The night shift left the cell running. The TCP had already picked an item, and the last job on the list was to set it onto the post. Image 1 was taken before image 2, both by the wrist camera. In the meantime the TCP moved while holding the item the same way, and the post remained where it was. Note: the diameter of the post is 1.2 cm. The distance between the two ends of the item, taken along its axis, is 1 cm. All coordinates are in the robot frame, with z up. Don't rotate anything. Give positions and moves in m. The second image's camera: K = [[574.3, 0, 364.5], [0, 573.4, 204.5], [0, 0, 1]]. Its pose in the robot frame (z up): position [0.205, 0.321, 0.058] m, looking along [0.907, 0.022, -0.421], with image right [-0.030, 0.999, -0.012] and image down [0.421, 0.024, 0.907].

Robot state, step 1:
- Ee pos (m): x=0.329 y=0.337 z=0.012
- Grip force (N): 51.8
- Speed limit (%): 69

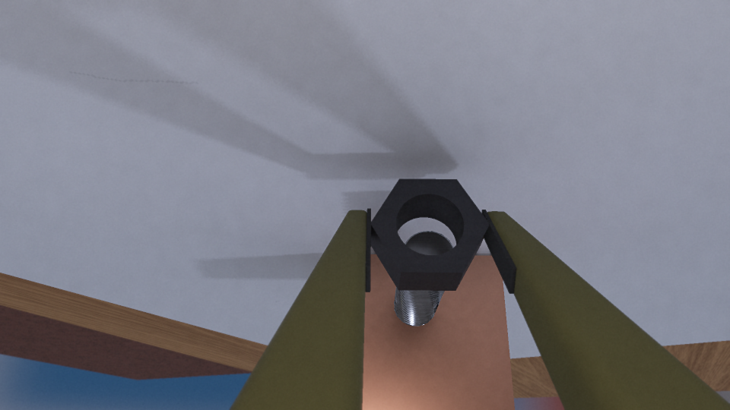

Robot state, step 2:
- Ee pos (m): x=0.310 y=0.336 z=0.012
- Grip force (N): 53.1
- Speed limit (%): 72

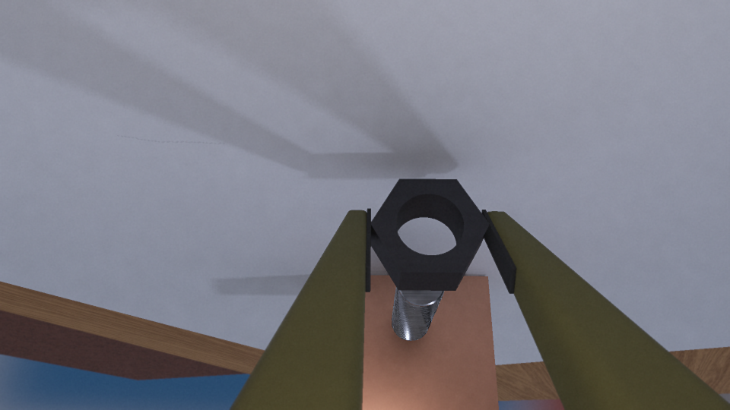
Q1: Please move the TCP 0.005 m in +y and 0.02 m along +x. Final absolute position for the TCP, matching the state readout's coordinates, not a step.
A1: x=0.330 y=0.341 z=0.012
